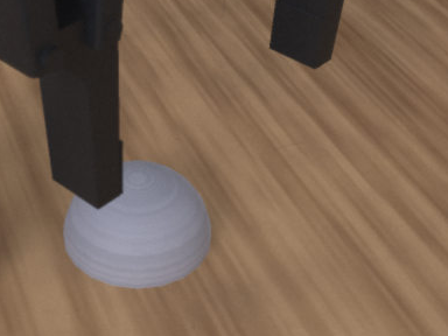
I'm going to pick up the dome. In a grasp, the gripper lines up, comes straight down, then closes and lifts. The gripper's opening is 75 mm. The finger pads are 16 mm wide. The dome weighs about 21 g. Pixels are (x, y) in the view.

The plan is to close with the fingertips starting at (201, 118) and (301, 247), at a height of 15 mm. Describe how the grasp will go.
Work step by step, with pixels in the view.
Way in: clear.
Between the pads: nothing. They close 11 mm to the side of it.
Answer: The fingers miss it, and close on air.
